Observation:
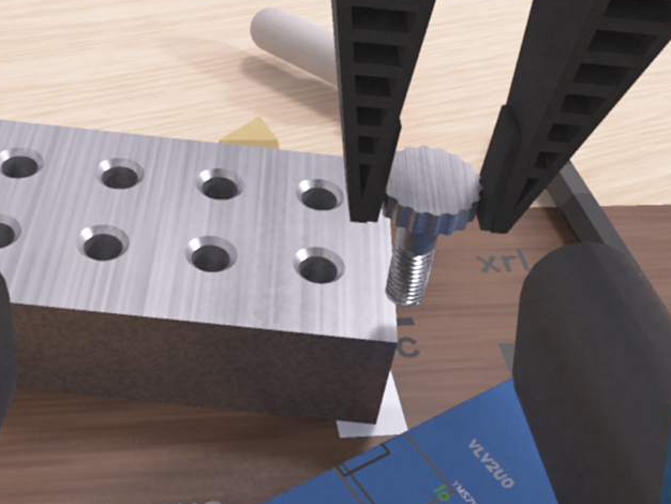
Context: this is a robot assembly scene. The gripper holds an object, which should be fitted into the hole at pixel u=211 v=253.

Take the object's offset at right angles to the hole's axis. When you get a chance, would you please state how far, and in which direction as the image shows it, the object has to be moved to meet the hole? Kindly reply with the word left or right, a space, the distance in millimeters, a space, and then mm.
left 40.9 mm

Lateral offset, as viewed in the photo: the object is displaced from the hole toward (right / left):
Right

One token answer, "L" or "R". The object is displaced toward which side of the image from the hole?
R

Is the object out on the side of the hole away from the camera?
No

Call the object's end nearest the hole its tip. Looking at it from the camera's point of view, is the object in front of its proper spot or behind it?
front

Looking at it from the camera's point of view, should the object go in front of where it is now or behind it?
behind

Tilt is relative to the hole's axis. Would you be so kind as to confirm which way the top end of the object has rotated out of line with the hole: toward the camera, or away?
Toward

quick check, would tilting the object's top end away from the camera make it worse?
no

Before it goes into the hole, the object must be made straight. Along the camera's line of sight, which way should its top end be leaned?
Away from the camera
